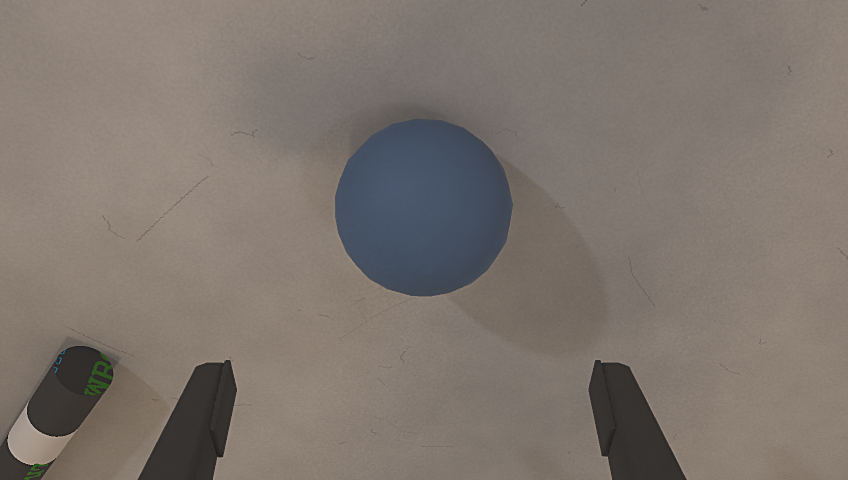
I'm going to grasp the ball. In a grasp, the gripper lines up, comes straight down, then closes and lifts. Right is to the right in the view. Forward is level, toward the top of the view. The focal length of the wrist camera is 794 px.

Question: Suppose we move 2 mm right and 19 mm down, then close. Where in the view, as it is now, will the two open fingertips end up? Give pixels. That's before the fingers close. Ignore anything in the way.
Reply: (262, 293) and (585, 293)

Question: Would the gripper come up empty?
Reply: Yes
